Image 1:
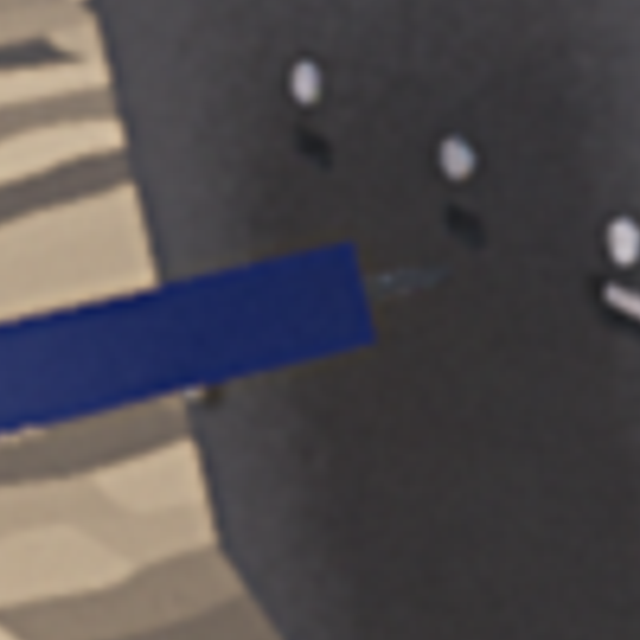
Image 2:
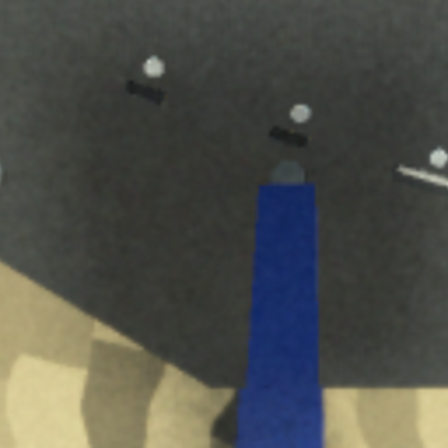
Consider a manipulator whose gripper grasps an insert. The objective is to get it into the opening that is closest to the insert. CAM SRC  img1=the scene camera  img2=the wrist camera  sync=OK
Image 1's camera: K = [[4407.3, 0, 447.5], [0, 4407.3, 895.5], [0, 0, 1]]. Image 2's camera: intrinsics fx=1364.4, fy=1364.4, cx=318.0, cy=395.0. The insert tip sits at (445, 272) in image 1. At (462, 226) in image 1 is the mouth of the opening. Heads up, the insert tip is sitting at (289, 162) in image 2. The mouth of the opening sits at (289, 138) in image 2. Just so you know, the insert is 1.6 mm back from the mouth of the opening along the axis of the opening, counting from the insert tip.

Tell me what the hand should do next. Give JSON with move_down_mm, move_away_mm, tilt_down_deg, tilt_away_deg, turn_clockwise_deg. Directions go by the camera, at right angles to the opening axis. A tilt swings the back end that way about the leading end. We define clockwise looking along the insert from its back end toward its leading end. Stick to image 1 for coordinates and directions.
{"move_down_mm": -2.2, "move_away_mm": 0.0, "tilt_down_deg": -1, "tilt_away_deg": 2, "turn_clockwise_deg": 22}
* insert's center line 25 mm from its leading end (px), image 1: (33, 371)
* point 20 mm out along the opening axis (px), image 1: (129, 299)
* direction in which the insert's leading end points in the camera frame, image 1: [0.84, -0.27, 0.48]
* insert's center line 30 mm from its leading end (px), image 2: (284, 361)
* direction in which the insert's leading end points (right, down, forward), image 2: [0.00, -0.76, 0.65]
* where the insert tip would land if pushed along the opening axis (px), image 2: (289, 153)
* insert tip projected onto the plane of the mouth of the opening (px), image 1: (470, 266)
